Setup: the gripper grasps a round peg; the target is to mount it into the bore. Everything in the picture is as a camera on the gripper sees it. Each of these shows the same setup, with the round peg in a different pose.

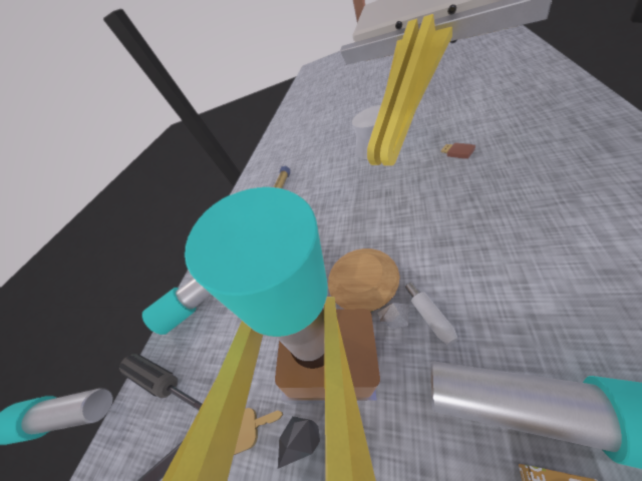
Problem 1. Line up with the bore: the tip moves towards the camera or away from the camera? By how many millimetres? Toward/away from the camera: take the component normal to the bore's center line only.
Towards, 1.3 mm
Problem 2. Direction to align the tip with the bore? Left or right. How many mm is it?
Right, 1.9 mm
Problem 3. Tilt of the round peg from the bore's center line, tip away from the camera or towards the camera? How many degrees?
Away, 4°
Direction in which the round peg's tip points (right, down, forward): [0.10, 0.57, 0.81]

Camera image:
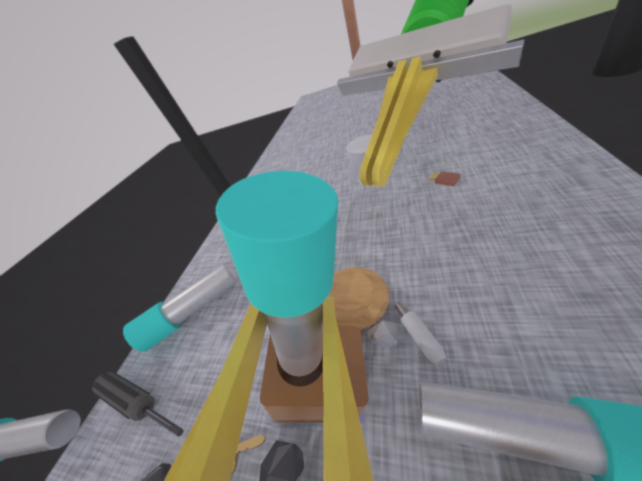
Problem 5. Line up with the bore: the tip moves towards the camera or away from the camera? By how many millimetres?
0.0 mm
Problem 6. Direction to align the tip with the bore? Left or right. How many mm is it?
0.0 mm
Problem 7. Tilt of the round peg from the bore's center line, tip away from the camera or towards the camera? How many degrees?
0°
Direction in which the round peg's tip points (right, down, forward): [0.00, 0.72, 0.69]

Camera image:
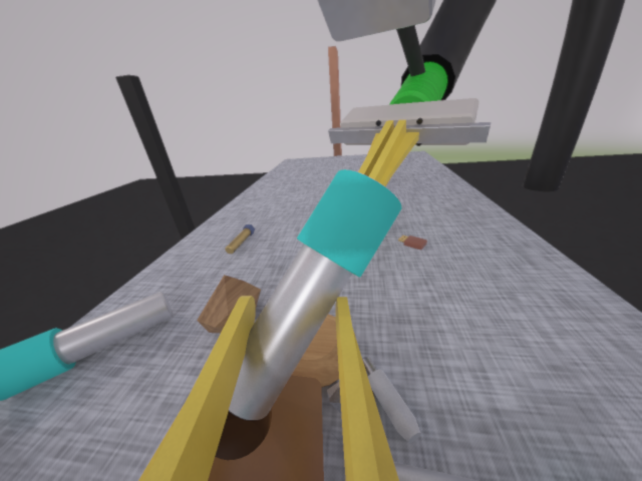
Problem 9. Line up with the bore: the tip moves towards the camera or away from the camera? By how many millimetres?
Towards, 4.3 mm
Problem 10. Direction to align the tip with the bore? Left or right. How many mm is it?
Left, 1.5 mm
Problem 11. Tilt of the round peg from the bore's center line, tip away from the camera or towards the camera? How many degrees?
Towards, 25°
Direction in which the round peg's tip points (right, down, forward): [-0.52, 0.85, -0.03]
